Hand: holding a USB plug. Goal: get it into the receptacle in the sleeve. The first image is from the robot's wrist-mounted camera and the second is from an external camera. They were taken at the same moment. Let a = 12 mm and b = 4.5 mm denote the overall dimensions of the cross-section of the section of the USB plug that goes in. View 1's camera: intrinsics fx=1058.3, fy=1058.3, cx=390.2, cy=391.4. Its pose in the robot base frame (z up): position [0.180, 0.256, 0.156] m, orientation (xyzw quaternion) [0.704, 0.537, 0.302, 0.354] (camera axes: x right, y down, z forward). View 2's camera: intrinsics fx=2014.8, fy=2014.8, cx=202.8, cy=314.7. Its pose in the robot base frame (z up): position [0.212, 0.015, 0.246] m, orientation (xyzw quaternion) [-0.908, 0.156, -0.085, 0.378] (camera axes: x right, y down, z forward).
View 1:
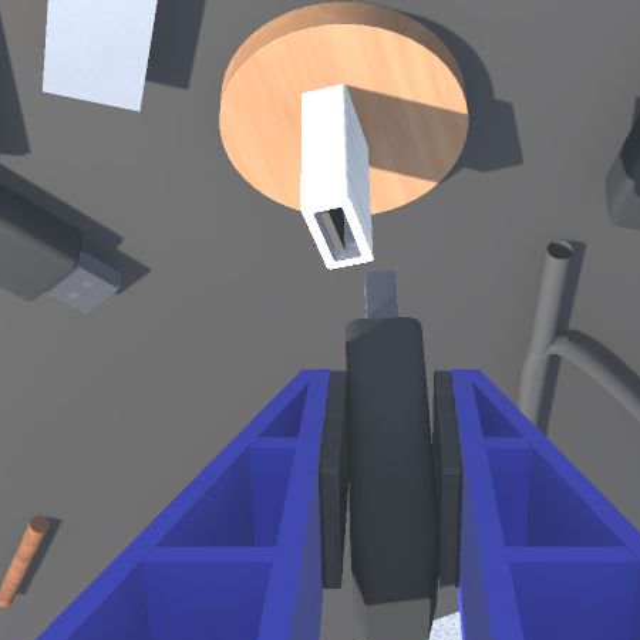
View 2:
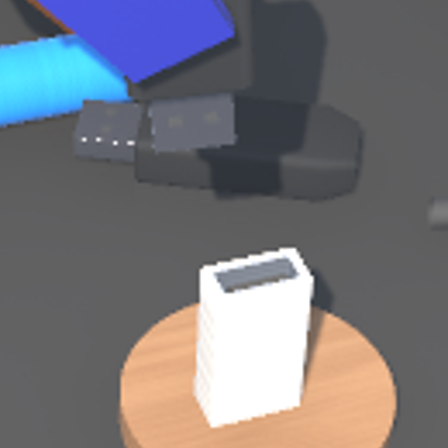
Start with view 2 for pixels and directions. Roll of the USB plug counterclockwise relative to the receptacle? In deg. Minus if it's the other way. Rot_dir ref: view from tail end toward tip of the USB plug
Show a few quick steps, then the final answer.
Across its tip, its midline runs from (153, 144) to (234, 135)
Matched to the receptacle, that would run from (155, 150) to (231, 129)
So it's rolled about 14° clockwise
=> -14
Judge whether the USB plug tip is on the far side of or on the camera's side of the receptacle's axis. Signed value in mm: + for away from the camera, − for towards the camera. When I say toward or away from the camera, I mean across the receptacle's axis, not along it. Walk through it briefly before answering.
View 2: tip at (193, 139), receptacle at (256, 275)
View 1: tip at (380, 299), receptacle at (338, 235)
Let g be the gap along the axis, d the offset away from view 2's camera, and s the offset to the right in view 2
s ≈ -10.7 mm
In view 2 it looks 19.3 mm out along the axis: 0.73 g + 0.68 d + 0.02 s = 19.3
In view 1 it looks 6.0 mm across the axis (right is positive): 0.99 d - 0.13 s = 6.0
Solving: g = 22.4 mm, d = 4.7 mm
=> 4.7
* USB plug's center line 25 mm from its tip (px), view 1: (387, 434)
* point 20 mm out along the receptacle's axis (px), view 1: (340, 329)
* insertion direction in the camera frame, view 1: [-0.04, -0.82, 0.57]
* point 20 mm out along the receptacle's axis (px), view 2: (264, 176)
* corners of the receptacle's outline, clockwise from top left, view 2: (213, 273), (288, 256), (300, 277), (224, 294)
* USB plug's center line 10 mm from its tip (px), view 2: (189, 86)
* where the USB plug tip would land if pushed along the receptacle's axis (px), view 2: (189, 250)
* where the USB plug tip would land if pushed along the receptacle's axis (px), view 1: (374, 191)
